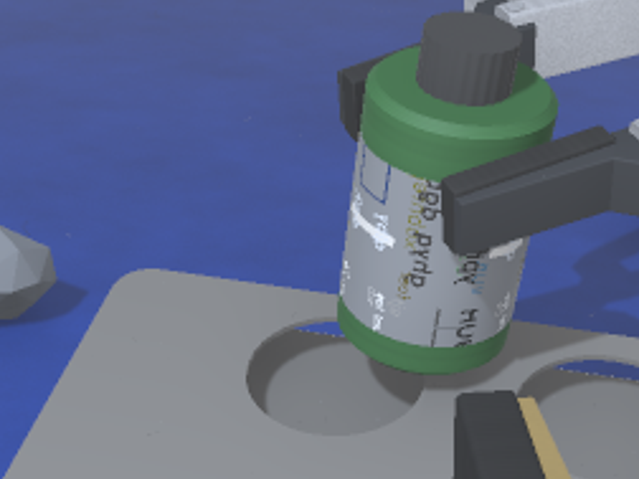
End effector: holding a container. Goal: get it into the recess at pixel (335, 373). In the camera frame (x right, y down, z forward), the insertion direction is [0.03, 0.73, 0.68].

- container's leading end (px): (420, 327)
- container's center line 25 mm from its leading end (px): (435, 242)
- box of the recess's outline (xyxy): [246, 317, 425, 435]
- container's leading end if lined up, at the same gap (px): (335, 354)
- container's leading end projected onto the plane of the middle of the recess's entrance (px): (419, 346)
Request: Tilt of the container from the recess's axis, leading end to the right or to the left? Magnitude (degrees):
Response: left, 6°
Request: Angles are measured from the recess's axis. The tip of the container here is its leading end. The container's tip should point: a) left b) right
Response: b
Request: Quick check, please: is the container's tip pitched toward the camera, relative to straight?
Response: Yes
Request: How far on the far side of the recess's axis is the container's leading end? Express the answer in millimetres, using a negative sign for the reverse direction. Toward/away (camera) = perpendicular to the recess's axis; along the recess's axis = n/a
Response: 10.8
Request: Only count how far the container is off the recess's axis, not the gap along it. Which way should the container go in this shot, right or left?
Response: It should go left.
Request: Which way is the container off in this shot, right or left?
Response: It's off to the right.
